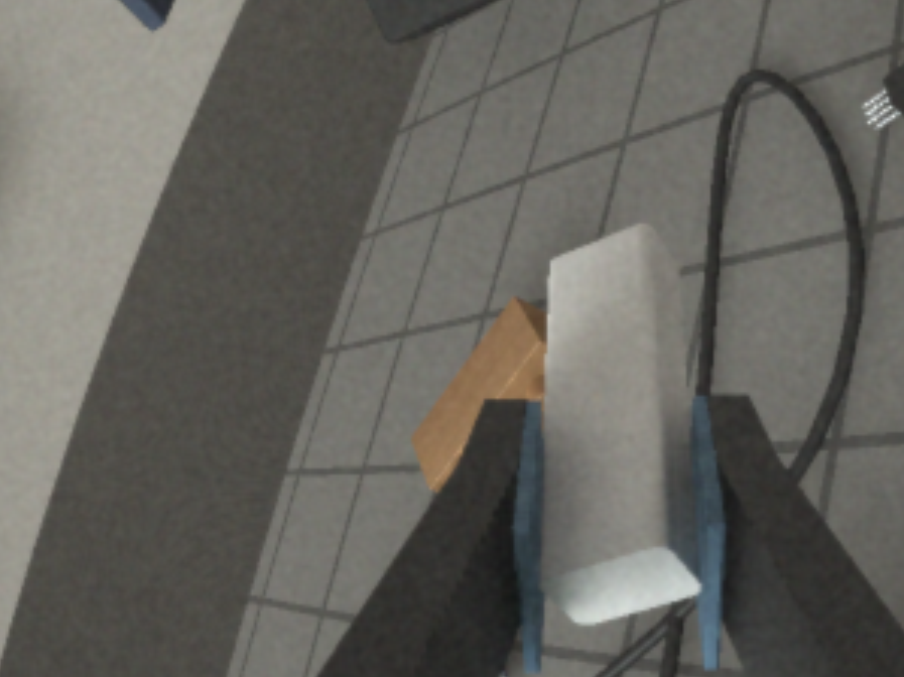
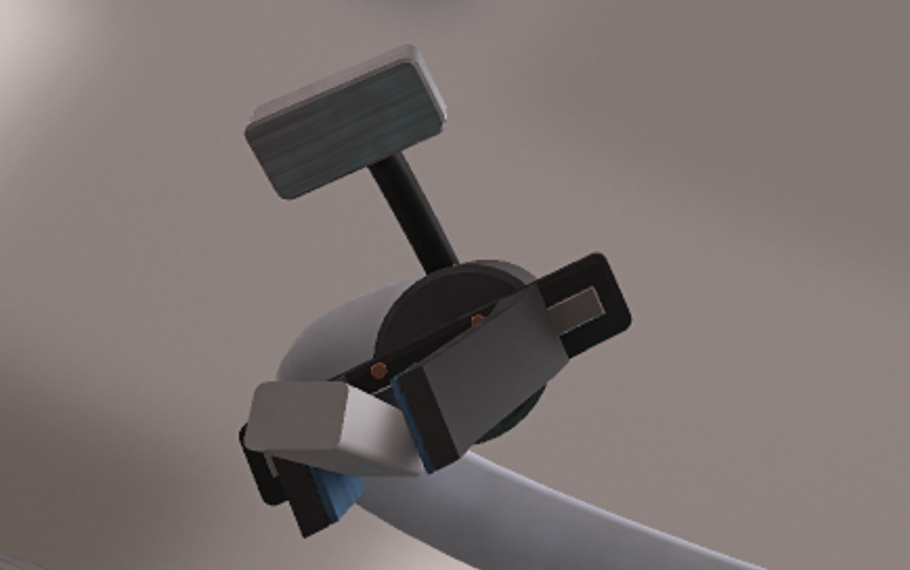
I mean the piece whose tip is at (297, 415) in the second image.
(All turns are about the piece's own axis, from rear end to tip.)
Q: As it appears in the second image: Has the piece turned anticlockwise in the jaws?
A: No
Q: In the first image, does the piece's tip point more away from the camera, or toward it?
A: Away
